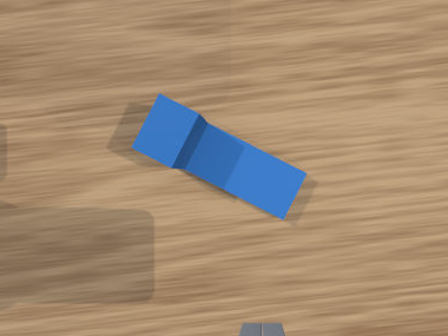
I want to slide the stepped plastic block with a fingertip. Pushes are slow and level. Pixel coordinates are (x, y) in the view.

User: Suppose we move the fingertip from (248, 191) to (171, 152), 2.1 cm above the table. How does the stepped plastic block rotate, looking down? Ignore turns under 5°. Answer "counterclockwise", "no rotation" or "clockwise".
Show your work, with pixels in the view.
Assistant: In the view, it goes mostly left.
The center of mass is at (207, 151).
The push's line passes below the center of mass.
Pushing left, below the center of mass, turns it clockwise.
Answer: clockwise
